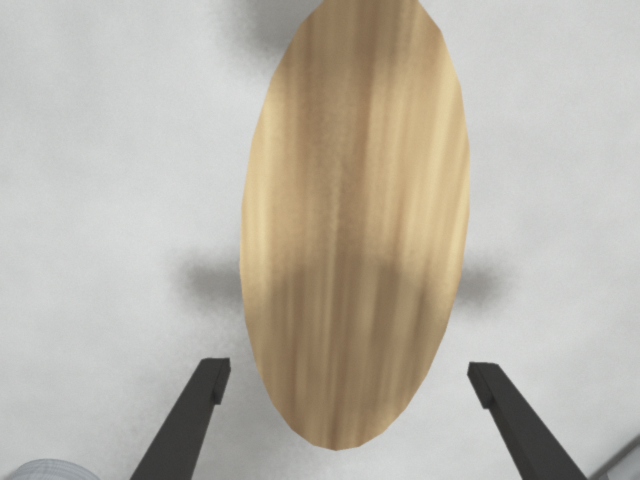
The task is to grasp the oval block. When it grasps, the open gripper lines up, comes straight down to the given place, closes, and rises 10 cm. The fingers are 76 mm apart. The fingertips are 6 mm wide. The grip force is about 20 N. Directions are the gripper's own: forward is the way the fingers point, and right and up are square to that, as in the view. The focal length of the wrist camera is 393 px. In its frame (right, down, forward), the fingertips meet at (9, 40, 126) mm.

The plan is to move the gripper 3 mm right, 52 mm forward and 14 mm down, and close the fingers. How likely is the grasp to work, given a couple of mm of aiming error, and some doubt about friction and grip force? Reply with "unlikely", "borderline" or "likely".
borderline
